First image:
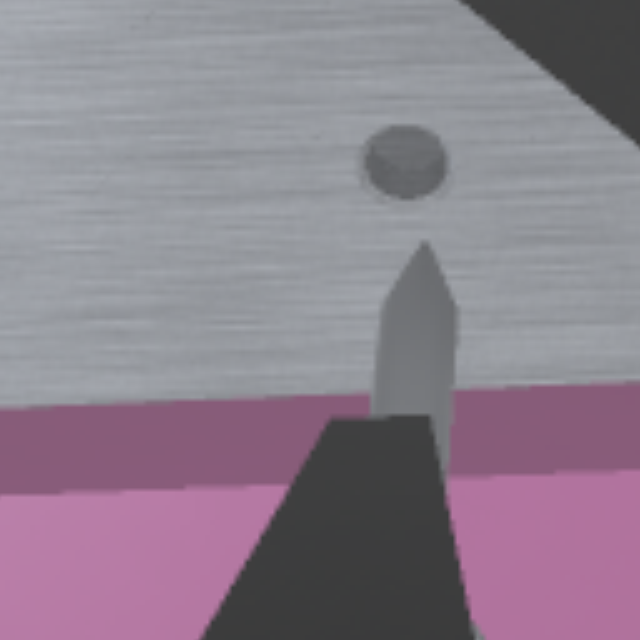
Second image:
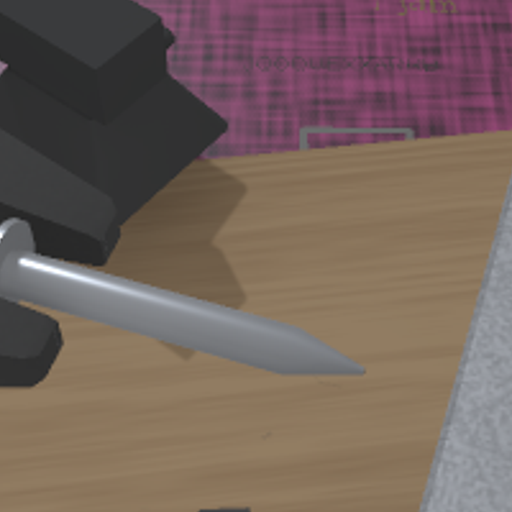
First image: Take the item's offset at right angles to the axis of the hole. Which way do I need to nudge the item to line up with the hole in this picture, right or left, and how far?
Left, 2.0 mm
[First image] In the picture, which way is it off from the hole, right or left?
right
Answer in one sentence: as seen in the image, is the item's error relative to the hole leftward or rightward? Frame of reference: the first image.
Its error is rightward.
